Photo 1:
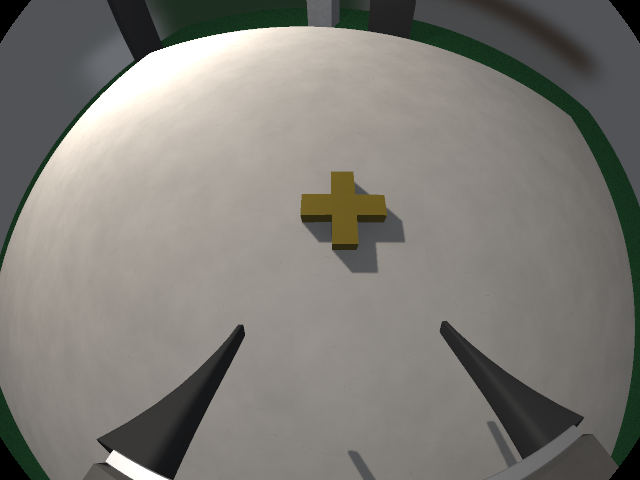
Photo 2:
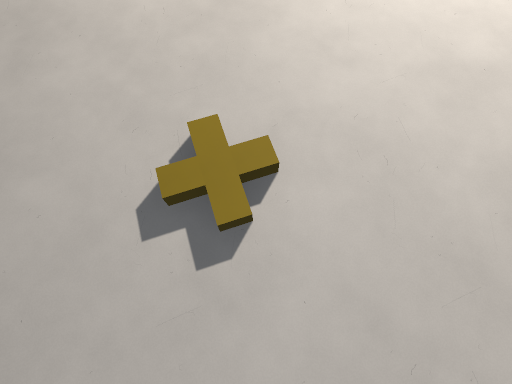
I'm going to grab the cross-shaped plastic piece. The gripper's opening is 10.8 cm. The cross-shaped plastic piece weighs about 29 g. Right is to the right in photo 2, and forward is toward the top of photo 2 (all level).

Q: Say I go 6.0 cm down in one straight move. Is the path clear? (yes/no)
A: no
